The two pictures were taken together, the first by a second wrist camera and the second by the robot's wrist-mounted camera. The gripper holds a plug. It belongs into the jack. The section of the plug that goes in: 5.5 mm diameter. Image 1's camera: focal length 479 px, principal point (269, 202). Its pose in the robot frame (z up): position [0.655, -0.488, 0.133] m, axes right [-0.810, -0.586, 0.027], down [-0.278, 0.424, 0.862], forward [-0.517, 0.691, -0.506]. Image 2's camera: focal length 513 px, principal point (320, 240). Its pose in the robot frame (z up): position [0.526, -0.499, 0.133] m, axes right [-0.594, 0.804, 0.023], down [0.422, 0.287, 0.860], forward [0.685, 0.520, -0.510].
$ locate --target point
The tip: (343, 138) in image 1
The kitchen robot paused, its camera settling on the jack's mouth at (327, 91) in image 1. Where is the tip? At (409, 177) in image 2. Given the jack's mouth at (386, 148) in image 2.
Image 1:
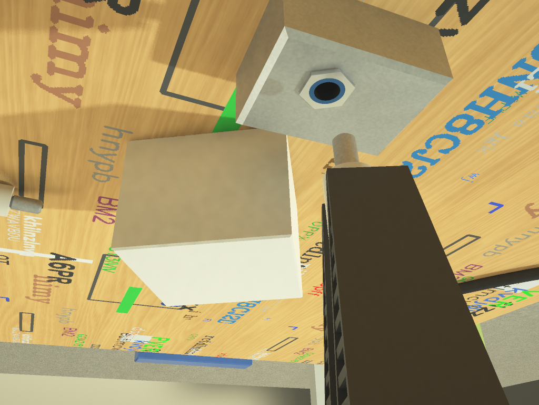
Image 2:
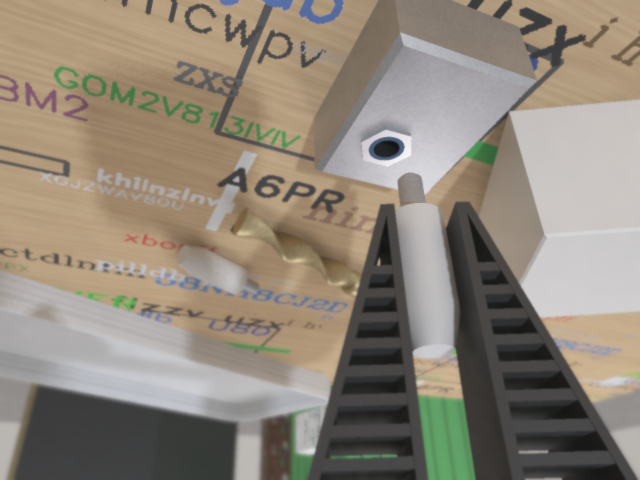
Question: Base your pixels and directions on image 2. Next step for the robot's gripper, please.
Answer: Shift the plug 4 mm left and 2 mm away from the camera. Then slide it straight in.
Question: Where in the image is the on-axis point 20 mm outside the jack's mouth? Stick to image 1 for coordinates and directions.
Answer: (335, 159)
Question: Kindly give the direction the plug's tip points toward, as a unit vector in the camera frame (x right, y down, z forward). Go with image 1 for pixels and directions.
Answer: [-0.03, -0.86, 0.51]
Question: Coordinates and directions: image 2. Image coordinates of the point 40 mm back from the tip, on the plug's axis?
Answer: (433, 351)
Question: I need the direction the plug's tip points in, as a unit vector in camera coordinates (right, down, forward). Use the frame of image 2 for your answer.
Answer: [-0.02, -0.86, 0.52]
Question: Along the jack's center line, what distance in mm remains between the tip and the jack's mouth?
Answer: 11 mm
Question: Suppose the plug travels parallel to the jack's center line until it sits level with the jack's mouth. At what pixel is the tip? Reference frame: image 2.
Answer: (403, 139)
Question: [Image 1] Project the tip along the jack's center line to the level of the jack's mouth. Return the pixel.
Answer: (338, 101)
